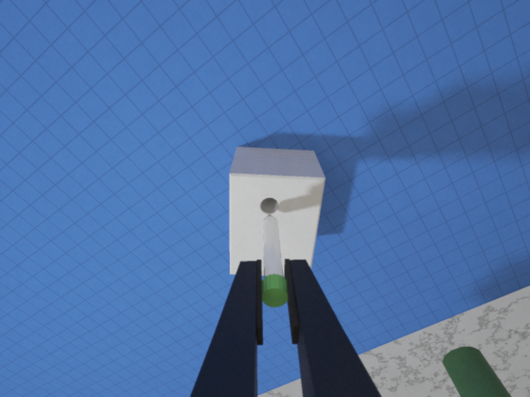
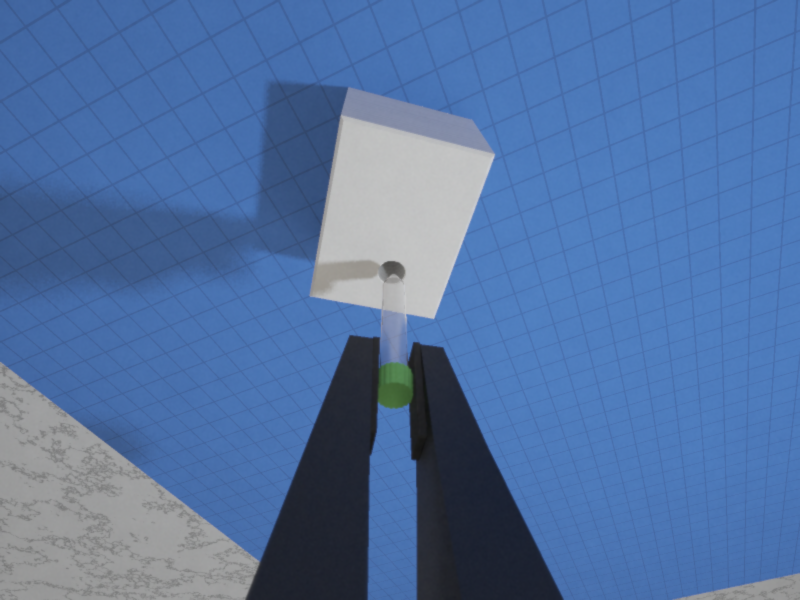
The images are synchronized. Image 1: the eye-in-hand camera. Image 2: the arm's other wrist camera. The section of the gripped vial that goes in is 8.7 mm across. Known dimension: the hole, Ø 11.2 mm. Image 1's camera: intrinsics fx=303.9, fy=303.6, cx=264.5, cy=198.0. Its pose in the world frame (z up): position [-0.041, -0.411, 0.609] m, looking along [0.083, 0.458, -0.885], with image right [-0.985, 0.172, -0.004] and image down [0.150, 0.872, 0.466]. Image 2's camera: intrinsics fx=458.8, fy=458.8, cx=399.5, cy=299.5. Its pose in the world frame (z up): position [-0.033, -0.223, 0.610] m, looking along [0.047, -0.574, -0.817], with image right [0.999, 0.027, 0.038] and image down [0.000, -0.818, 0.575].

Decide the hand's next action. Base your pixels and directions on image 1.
Move the gripped vial 2.7 mm towards the camera. Then slide it straight in.
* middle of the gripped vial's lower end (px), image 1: (269, 215)
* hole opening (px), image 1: (269, 206)
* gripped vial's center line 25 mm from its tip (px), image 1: (271, 240)
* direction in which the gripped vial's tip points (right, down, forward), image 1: [-0.02, -0.47, 0.88]
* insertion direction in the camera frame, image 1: [0.00, -0.47, 0.88]
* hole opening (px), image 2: (391, 272)
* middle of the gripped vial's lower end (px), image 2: (393, 276)
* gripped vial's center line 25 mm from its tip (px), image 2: (393, 313)
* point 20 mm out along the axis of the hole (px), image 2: (392, 300)
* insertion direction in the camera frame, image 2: [-0.04, -0.57, 0.82]
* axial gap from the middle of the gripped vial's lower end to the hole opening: 6.7 mm
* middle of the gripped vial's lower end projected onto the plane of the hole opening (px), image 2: (393, 267)
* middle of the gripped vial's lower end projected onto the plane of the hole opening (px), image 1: (269, 210)

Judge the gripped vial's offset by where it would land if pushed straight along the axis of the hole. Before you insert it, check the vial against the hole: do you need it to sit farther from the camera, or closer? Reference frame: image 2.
Farther

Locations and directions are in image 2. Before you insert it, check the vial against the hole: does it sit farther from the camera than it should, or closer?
Closer

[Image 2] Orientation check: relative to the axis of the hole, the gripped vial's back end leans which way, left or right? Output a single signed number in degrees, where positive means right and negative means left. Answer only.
-1
